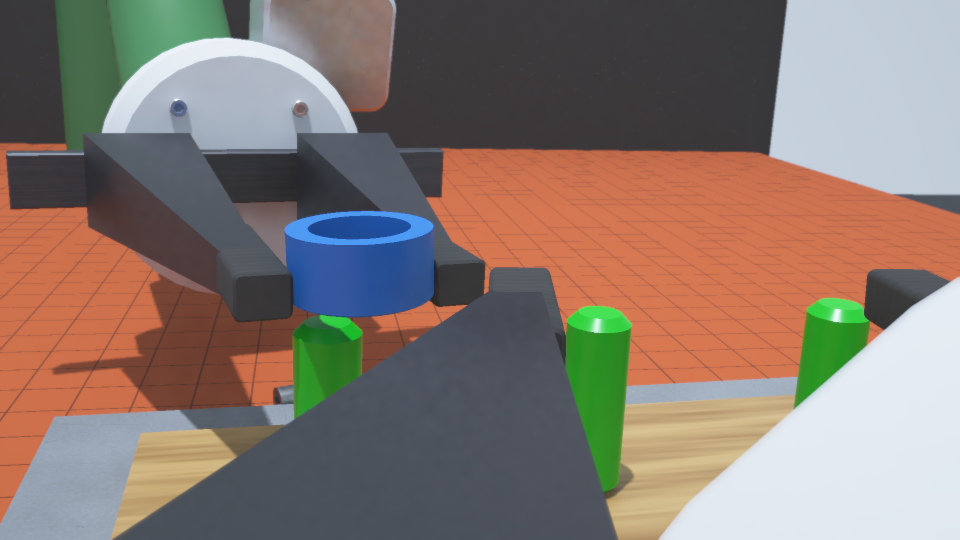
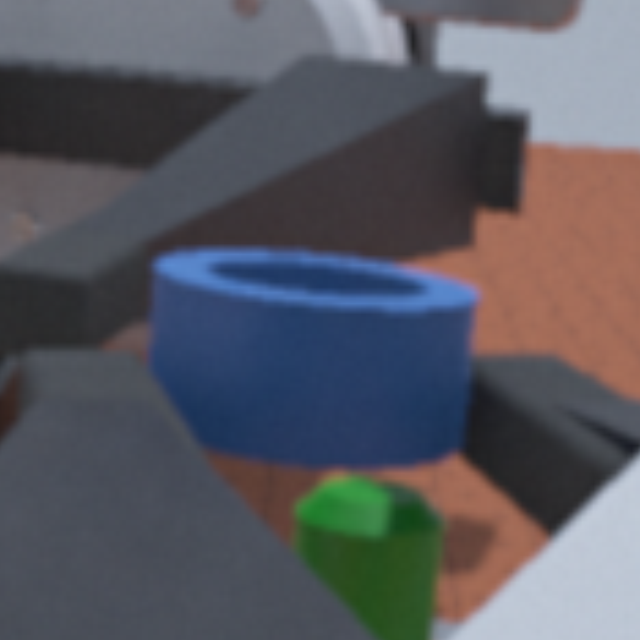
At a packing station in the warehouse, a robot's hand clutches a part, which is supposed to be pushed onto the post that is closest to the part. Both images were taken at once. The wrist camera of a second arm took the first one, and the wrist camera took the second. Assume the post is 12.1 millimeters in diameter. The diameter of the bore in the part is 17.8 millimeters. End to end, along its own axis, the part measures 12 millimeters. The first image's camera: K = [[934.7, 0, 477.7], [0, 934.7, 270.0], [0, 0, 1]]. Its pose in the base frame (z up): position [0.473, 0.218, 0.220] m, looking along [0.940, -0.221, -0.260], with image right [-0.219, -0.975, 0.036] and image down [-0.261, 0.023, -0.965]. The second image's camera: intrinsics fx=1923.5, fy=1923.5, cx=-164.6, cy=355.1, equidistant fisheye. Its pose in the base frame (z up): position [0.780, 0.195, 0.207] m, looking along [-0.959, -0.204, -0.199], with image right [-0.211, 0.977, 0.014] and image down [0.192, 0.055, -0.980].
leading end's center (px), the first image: (361, 294)
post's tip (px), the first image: (327, 321)
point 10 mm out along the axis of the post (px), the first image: (327, 266)
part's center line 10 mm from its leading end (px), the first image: (360, 239)
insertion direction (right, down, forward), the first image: [-0.04, 0.97, 0.26]
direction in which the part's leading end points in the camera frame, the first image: [0.00, 0.96, 0.27]
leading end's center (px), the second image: (302, 431)
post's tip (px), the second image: (372, 489)
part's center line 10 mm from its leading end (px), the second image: (314, 306)
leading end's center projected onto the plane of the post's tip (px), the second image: (298, 487)
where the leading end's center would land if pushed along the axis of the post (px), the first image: (361, 319)
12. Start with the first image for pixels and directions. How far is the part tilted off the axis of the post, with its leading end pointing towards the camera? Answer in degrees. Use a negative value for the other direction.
-1
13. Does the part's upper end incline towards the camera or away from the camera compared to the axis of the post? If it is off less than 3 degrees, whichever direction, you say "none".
none
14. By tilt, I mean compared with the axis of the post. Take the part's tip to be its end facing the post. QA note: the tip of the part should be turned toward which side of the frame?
Left
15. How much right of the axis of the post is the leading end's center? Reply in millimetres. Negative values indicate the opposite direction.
6
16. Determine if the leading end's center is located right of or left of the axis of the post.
right
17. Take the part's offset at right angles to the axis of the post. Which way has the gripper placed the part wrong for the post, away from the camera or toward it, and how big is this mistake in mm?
Away from the camera, 1 mm.
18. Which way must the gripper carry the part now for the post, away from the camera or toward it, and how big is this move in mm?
Toward the camera, 1 mm.
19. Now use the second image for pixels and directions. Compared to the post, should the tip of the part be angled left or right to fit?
Right.
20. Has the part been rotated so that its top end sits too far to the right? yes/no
yes
